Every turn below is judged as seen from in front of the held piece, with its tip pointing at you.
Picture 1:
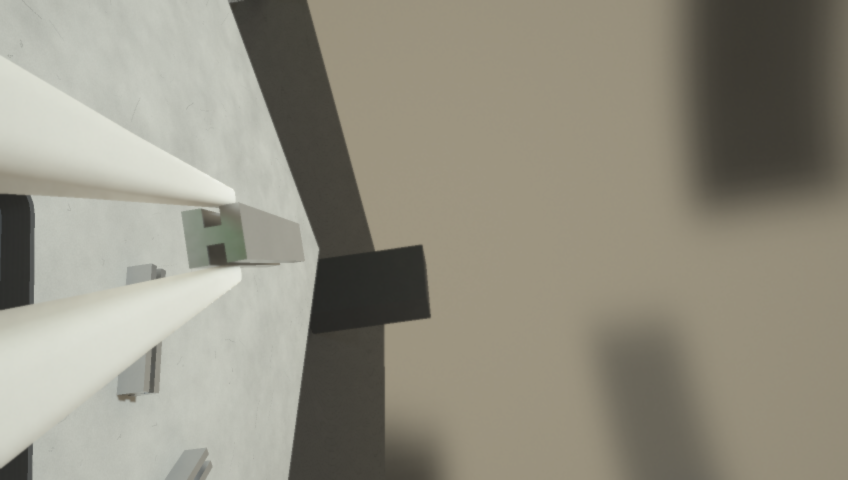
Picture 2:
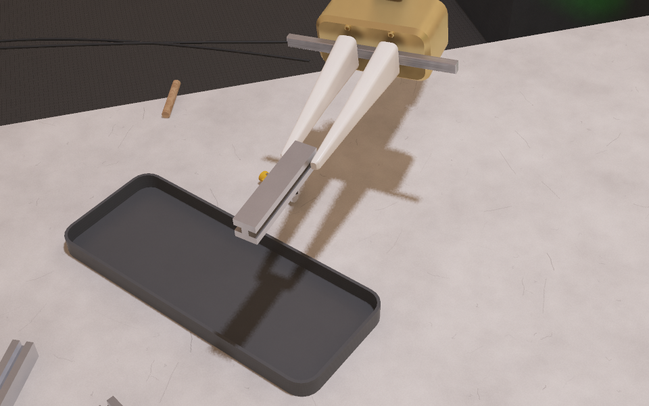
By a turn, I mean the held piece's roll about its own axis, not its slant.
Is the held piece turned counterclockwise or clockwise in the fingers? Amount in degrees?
6° clockwise

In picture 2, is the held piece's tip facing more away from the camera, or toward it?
Toward

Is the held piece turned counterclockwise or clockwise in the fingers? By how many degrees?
6° clockwise
